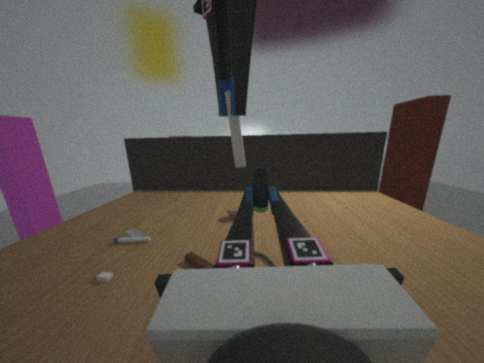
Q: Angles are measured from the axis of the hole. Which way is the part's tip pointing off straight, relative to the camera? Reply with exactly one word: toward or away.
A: toward
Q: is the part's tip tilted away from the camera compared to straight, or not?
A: no
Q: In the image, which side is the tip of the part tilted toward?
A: Right
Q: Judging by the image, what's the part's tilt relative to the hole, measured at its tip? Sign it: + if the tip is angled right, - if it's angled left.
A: 6°
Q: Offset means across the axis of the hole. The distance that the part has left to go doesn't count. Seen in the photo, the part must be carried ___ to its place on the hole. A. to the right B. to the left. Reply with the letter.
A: A
